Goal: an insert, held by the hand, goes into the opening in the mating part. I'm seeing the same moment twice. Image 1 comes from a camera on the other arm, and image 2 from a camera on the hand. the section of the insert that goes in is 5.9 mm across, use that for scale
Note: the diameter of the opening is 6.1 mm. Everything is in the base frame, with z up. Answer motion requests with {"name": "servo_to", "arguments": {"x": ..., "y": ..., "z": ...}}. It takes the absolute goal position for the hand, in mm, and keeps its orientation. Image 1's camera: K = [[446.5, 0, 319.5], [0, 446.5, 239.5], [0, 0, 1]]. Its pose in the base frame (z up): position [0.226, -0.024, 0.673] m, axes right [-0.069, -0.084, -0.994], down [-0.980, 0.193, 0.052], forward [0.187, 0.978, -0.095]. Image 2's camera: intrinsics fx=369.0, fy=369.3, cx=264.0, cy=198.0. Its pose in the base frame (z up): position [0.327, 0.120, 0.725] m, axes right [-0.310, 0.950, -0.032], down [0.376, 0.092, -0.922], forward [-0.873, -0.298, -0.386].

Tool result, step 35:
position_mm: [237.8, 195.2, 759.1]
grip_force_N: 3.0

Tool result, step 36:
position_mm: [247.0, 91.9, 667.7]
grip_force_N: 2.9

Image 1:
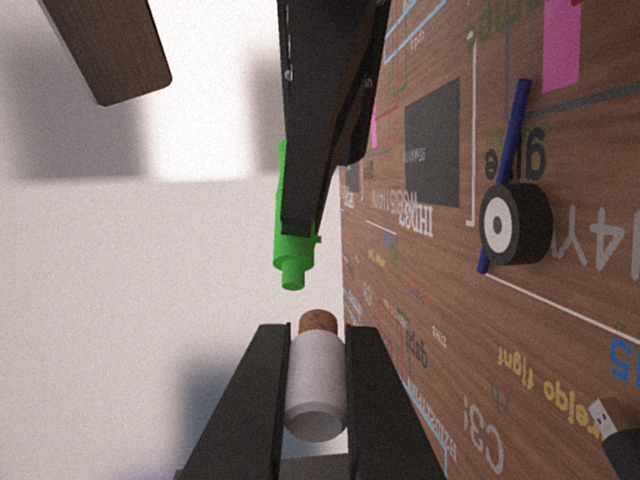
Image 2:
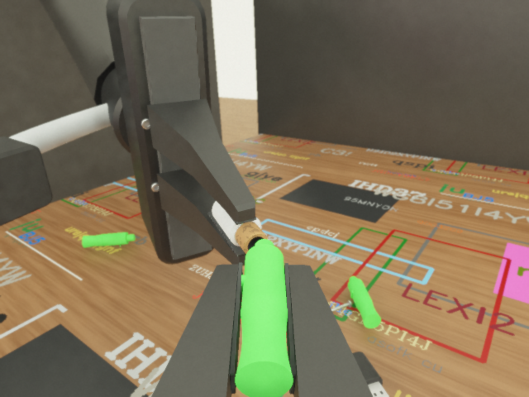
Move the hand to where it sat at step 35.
{"name": "servo_to", "arguments": {"x": 237.8, "y": 195.2, "z": 759.1}}

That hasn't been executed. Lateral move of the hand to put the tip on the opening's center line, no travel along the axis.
{"name": "servo_to", "arguments": {"x": 244.9, "y": 92.9, "z": 661.2}}

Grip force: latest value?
2.9 N

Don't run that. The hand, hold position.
{"name": "servo_to", "arguments": {"x": 247.0, "y": 91.9, "z": 667.7}}
